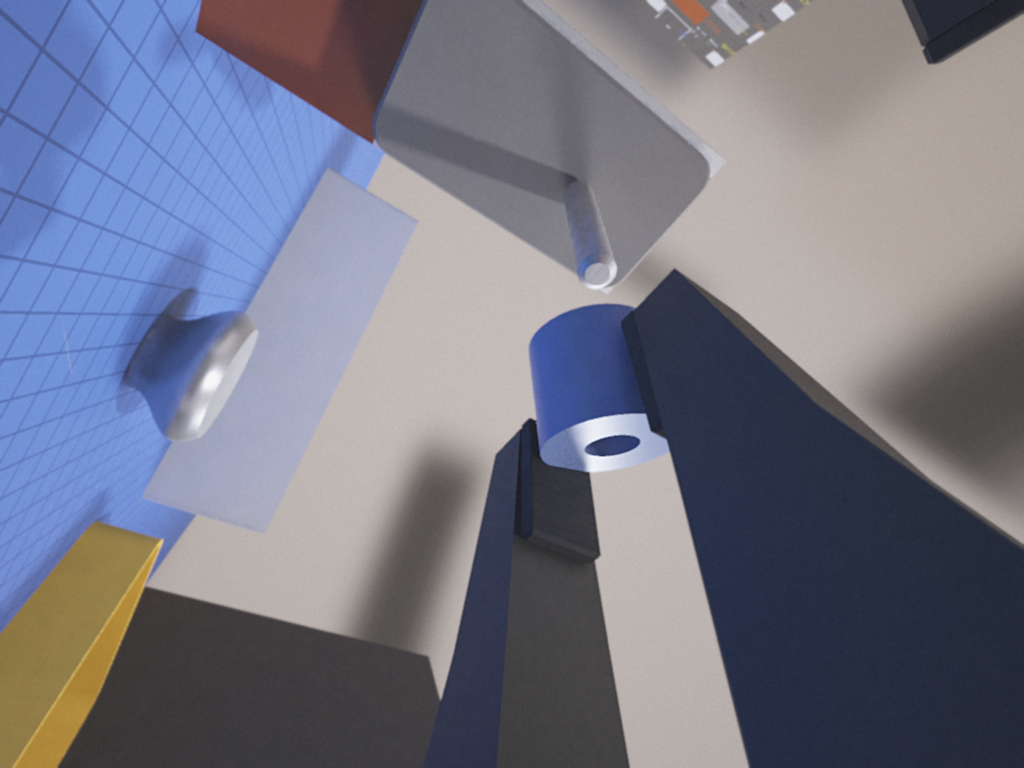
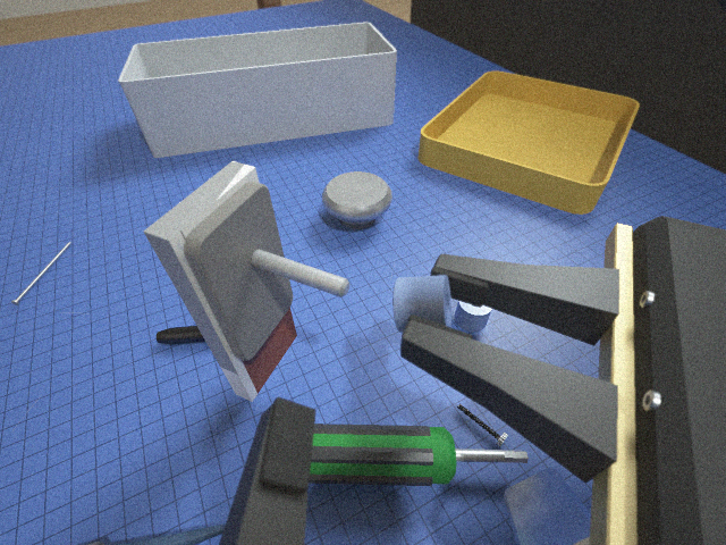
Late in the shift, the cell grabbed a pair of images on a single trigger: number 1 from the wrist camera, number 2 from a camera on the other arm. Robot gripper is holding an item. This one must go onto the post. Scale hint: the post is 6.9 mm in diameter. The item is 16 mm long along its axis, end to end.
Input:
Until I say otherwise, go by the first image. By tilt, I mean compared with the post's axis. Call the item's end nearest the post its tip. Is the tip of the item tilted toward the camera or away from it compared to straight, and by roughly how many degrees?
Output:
Toward the camera, 20.3°

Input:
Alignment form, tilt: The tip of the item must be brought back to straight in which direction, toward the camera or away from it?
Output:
The tip must be brought back 20.3° away from the camera.

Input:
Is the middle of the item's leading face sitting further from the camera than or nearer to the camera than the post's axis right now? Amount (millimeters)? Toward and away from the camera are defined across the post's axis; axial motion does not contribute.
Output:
0 mm

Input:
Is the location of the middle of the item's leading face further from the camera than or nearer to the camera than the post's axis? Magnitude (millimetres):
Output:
0 mm
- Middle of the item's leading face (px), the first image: (591, 342)
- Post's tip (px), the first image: (597, 274)
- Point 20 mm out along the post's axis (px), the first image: (613, 341)
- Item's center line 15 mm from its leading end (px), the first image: (610, 436)
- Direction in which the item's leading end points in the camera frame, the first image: [-0.09, -0.86, 0.50]
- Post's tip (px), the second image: (347, 289)
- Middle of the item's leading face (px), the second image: (399, 304)
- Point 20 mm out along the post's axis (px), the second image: (400, 307)
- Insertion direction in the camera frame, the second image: [-0.91, -0.30, 0.29]
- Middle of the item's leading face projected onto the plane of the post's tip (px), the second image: (350, 287)
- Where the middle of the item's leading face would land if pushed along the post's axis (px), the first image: (580, 279)
